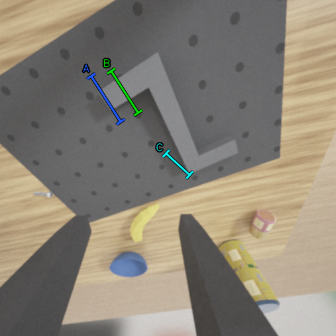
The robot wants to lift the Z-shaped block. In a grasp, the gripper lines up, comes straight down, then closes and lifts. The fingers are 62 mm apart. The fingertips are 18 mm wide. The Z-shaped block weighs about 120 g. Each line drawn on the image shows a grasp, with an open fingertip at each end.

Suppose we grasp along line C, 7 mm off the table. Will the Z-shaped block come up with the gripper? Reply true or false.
false
